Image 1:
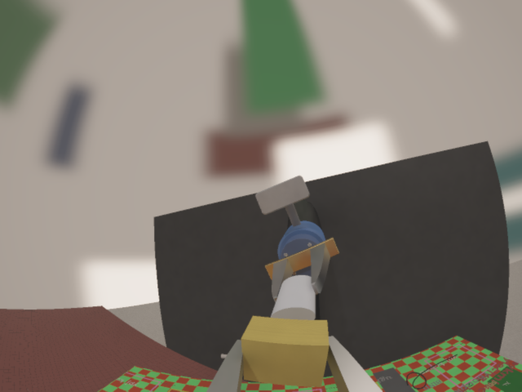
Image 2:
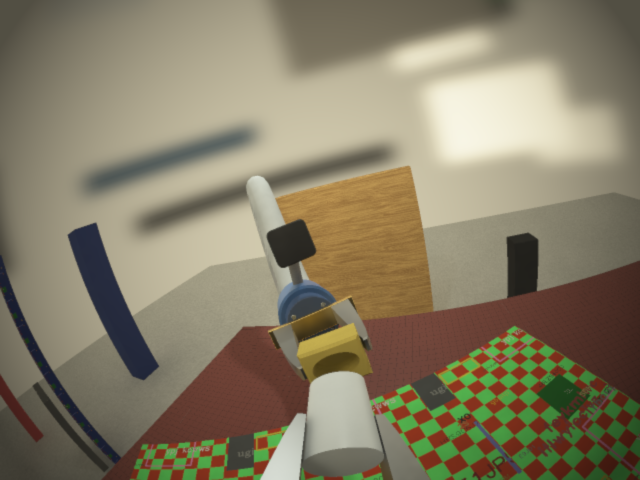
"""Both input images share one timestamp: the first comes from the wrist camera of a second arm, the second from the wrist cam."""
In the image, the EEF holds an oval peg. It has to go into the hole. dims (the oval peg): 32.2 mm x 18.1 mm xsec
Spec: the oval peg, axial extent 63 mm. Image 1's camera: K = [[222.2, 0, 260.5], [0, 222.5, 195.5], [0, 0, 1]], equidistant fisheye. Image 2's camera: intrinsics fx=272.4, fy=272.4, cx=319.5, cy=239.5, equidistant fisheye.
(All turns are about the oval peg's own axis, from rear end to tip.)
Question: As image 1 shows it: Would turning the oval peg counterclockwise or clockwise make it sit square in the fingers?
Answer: Counterclockwise
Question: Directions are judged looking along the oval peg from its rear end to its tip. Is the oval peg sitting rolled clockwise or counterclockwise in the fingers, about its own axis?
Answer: Counterclockwise
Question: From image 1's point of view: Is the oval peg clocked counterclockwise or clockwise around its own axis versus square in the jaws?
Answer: Clockwise
